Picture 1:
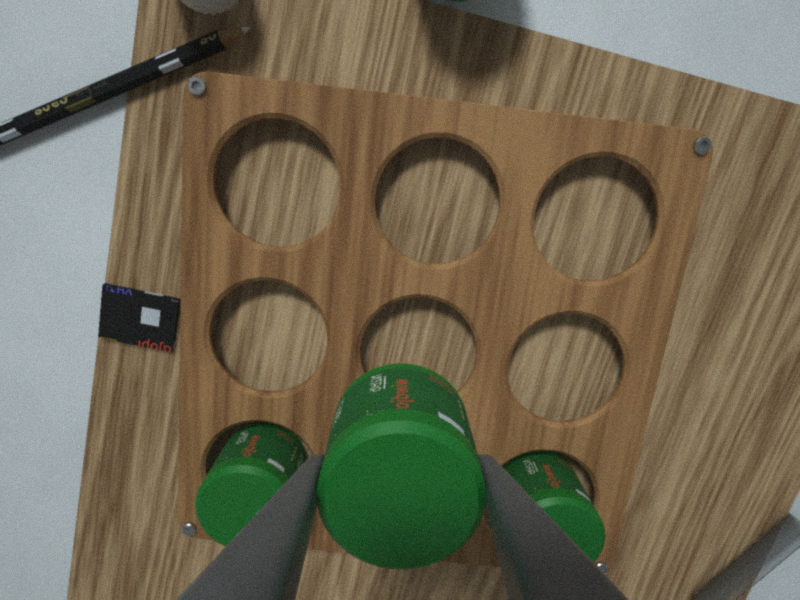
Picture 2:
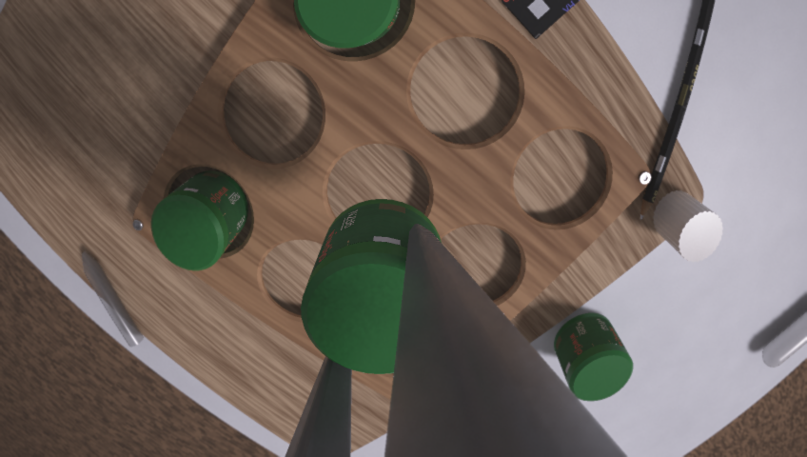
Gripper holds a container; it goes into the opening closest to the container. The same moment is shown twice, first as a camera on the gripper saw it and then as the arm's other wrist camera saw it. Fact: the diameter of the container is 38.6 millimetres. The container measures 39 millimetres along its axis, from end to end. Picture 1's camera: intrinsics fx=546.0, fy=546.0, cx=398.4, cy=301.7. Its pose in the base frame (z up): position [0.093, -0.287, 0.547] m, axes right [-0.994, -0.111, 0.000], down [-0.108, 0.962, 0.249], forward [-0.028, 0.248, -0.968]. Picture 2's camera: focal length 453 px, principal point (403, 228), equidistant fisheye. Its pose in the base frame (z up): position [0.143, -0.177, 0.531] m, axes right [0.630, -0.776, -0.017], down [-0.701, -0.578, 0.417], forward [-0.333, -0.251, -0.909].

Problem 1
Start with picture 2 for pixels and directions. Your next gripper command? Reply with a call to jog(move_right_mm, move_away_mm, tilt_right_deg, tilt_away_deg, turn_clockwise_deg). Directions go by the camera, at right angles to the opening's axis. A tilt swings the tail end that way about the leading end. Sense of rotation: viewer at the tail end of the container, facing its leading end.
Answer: jog(-5.6, 5.8, 0, 0, 0)
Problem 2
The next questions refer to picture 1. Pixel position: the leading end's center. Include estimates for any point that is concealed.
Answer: (400, 422)
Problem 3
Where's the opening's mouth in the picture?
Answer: (418, 355)
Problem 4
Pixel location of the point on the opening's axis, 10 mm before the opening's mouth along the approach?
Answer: (419, 364)
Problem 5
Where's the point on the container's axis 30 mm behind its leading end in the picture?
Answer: (401, 480)
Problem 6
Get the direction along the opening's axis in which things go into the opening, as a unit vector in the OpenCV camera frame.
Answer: [0.00, -0.25, 0.97]
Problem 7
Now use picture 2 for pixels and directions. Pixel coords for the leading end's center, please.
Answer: (383, 252)
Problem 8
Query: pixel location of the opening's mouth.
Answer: (377, 195)
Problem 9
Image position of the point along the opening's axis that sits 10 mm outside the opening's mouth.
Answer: (376, 203)
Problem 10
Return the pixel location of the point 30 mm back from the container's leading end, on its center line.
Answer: (376, 303)
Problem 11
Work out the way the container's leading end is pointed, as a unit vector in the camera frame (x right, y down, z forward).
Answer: [0.02, -0.42, 0.91]
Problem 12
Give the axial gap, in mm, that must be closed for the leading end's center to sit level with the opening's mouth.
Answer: 65 mm
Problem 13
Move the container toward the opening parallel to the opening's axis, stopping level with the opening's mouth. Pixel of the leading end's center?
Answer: (391, 185)
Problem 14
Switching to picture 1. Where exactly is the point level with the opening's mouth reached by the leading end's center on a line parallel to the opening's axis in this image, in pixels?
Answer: (400, 348)
